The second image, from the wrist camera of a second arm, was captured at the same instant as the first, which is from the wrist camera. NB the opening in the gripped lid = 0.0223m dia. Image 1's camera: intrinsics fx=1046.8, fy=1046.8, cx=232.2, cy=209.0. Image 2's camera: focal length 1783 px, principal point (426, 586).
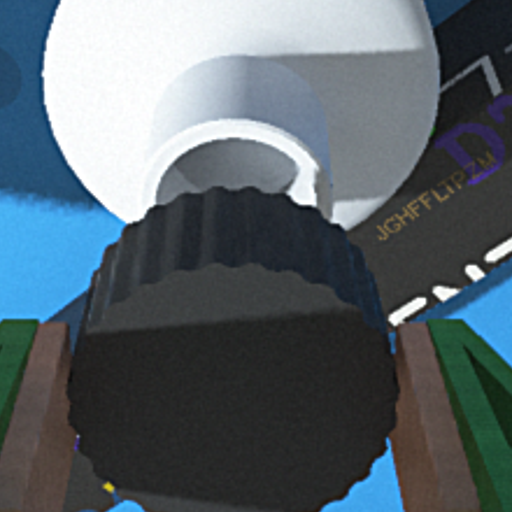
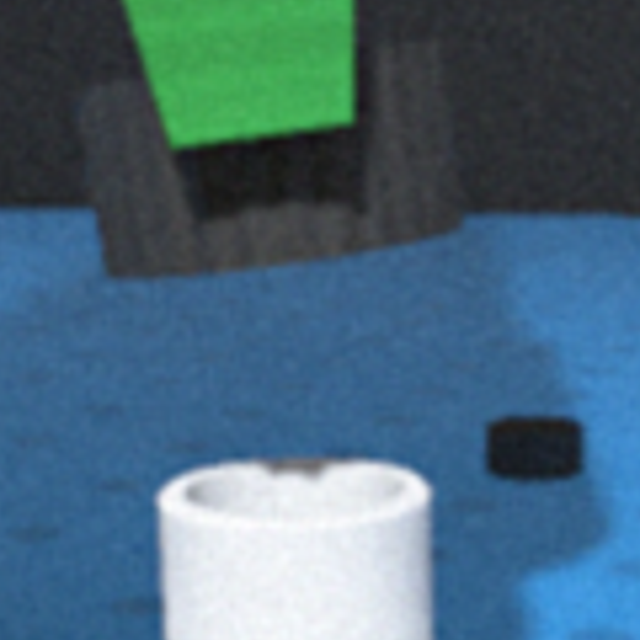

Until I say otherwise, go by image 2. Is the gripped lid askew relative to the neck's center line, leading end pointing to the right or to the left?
right

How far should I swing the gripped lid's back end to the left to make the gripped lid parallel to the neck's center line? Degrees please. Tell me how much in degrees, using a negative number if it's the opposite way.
-7

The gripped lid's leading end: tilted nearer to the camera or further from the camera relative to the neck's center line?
nearer
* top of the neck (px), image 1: (235, 207)
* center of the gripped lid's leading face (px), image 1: (233, 317)
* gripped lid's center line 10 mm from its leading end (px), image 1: (233, 384)
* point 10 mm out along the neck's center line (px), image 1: (232, 265)
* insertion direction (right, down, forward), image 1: [0.03, -0.55, 0.83]
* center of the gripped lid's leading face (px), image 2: (285, 250)
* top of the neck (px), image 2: (294, 488)
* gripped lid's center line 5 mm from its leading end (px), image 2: (275, 180)
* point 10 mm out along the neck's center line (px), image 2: (289, 357)
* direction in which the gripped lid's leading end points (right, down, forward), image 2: [0.13, 0.95, 0.27]
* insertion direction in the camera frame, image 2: [0.01, 0.96, 0.29]
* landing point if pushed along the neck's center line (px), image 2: (294, 487)
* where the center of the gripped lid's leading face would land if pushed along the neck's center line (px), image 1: (238, 207)

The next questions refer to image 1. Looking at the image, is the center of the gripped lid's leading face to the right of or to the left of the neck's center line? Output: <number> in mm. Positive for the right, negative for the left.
0

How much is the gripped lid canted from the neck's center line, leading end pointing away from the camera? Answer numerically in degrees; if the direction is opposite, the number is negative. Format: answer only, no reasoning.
7

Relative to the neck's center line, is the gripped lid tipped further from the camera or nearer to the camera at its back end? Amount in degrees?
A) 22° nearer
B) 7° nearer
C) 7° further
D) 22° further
B
